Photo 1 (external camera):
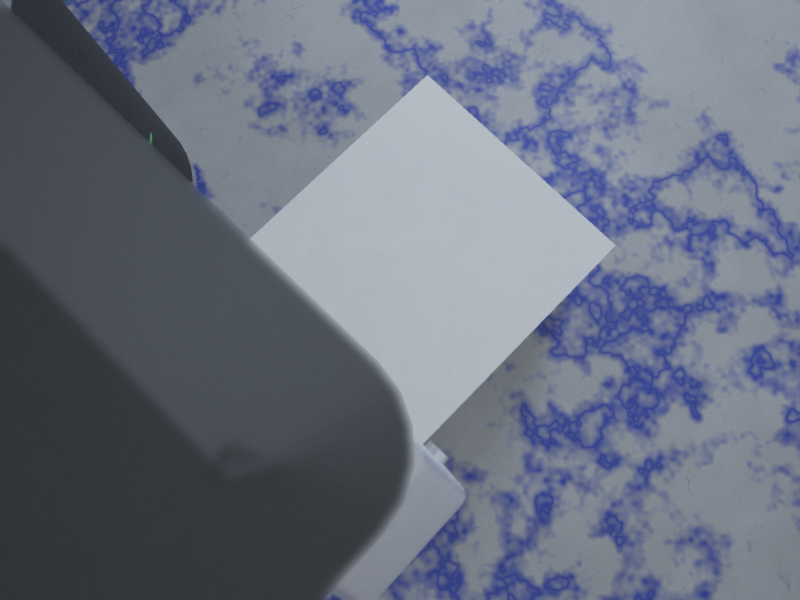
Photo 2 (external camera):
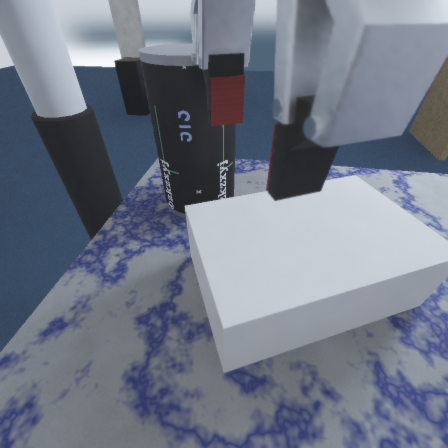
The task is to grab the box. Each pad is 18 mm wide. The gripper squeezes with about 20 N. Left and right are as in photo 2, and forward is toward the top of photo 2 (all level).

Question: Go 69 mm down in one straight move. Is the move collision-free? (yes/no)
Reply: no
